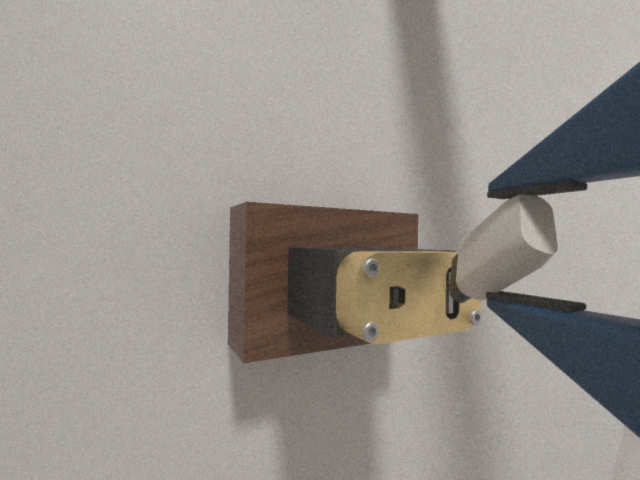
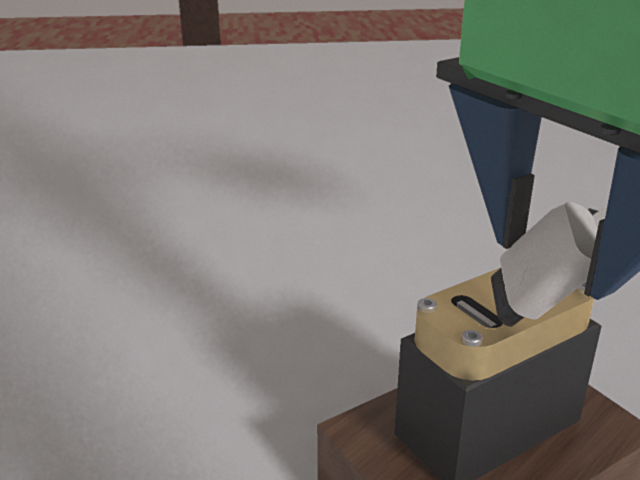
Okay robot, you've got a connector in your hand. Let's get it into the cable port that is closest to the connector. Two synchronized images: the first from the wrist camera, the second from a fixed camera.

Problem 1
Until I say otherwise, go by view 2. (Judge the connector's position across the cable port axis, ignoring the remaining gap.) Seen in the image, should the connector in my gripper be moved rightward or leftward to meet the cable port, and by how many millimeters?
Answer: Leftward, 8 mm

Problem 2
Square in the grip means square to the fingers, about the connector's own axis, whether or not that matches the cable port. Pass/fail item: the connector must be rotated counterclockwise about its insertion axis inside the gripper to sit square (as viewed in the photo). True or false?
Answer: True

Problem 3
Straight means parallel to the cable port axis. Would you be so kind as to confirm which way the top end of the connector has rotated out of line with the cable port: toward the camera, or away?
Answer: Toward

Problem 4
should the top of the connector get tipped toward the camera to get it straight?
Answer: no

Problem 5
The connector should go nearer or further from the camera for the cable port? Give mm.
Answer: Further, 1 mm.

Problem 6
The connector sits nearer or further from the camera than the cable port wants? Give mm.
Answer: Nearer, 1 mm.

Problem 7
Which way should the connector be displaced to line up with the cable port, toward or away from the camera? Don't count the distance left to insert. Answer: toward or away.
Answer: away

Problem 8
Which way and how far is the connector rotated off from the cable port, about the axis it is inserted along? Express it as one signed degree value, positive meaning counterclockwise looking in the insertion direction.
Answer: -28°

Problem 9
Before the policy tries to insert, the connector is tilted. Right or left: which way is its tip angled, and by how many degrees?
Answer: Left, 31 degrees
